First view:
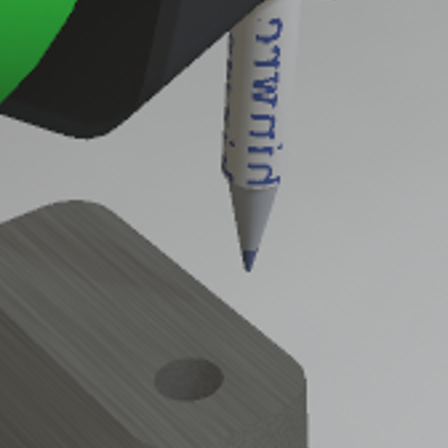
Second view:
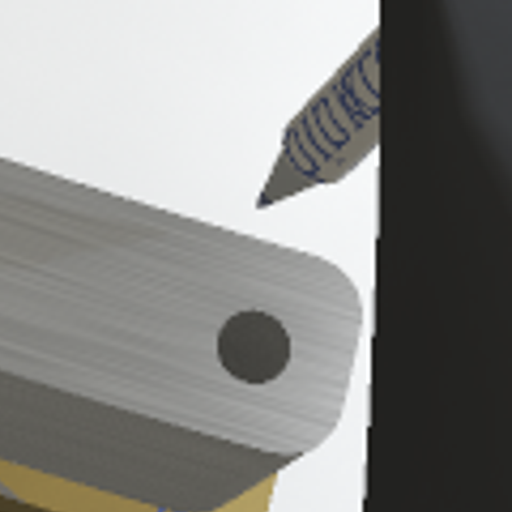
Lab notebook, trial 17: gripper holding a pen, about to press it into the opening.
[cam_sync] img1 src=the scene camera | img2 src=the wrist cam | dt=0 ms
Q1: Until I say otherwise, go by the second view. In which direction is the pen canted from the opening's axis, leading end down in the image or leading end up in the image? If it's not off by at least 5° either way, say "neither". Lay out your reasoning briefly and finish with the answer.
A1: Leading end at (259, 205)
20 mm back along its center line: (337, 129)
If it were straight, that would be at (318, 132)
The difference has a component of 2.4 px up in the image
At about 9.25 px/mm, that's 2.4 / 9.25 = 0.3 mm
Its back end leans asin(0.3 / 20) = 1° that way, so its leading end points down in the image
So: neither
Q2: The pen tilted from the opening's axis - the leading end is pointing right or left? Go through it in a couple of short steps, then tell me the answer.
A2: Leading end at (259, 205)
20 mm back along its center line: (337, 129)
If it were straight, that would be at (318, 132)
The difference has a component of 19.6 px right
At about 9.19 px/mm, that's 19.6 / 9.19 = 2.1 mm
Its back end leans asin(2.1 / 20) = 6° that way, so its leading end points left
So: left
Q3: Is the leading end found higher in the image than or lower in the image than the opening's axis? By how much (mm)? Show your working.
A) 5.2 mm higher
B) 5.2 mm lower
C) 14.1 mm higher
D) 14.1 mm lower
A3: Leading end at (259, 205), opening at (254, 346)
Gap along the axis ≈ 8.1 mm
Pushed straight in, it lands at (238, 230)
Its miss has a component of 117.4 px up in the image
Scale that way ≈ 8.34 px/mm
Offset = 117.4 / 8.34 = 14.1 mm
So: C
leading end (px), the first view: (247, 269)
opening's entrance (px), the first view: (188, 379)
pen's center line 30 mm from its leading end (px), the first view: (260, 71)
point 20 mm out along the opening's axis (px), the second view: (313, 291)
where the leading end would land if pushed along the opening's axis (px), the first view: (250, 321)
